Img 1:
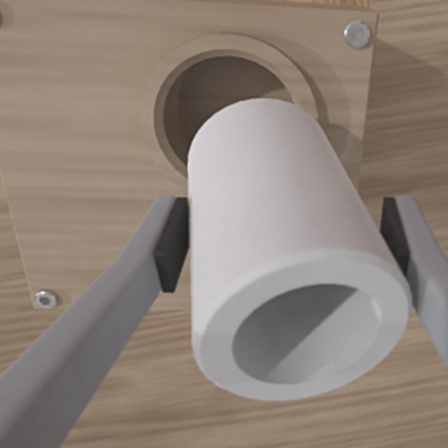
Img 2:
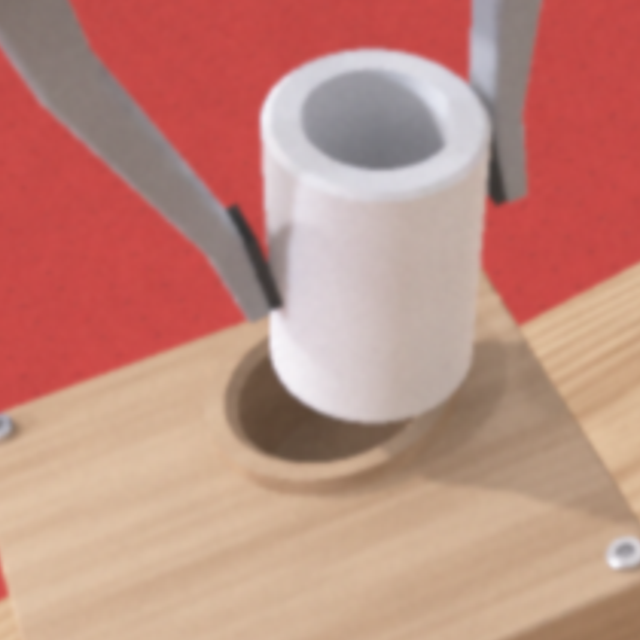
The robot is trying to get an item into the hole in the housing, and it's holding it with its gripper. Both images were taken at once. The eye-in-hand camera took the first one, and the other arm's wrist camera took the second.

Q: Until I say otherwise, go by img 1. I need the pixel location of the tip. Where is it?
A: (260, 163)
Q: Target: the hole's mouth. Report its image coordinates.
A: (230, 126)
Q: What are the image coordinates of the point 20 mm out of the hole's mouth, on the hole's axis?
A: (221, 152)
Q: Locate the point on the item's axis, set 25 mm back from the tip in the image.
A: (277, 225)
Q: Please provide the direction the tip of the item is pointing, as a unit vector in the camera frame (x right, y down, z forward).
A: [-0.22, -0.55, 0.80]
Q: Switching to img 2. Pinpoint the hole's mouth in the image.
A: (330, 383)
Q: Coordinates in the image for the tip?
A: (372, 345)
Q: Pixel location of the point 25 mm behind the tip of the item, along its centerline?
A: (374, 247)
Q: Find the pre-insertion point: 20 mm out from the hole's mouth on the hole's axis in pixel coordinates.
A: (305, 305)
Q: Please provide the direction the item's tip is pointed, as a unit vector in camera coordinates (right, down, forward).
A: [-0.13, 0.65, 0.75]
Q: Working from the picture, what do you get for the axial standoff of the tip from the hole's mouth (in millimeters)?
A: 10.9 mm
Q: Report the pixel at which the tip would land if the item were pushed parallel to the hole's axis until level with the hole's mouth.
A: (385, 387)
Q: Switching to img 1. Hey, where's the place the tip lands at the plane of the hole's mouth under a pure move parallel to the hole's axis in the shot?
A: (262, 148)
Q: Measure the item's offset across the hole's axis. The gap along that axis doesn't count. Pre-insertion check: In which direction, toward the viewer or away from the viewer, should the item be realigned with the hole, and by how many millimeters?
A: Toward the viewer, 4.5 mm
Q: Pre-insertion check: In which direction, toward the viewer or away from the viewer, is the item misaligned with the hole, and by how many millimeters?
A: Away from the viewer, 4.5 mm
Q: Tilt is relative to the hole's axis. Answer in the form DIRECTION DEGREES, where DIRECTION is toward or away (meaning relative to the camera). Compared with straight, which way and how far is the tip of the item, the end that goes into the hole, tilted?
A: toward 7
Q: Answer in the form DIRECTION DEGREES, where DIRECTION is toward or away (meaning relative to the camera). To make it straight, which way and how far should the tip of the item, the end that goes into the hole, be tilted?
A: away 7
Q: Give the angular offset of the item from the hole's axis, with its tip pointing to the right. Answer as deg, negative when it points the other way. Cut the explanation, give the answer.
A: -12
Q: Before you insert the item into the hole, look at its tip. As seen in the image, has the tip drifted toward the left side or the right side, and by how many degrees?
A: The left side, 12 degrees
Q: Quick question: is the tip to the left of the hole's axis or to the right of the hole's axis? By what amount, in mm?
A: right, 9.6 mm
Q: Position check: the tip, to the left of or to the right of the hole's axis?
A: right
